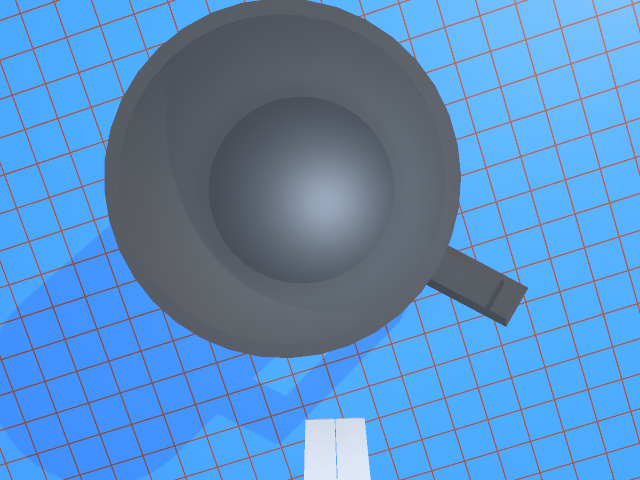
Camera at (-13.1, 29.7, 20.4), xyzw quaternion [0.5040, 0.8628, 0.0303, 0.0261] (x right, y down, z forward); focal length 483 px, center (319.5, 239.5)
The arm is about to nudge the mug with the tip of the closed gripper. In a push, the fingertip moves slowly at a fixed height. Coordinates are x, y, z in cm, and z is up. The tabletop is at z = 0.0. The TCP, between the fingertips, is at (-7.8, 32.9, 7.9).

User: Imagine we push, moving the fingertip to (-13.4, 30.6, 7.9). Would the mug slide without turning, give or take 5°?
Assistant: No.

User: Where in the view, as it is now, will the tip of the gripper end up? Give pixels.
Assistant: (364, 206)

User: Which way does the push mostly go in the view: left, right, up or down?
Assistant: up

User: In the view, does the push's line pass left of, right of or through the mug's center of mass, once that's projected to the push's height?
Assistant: Right of it

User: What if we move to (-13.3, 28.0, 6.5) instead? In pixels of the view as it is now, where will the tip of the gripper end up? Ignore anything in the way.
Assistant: (281, 164)

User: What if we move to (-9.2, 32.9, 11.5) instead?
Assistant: (373, 463)
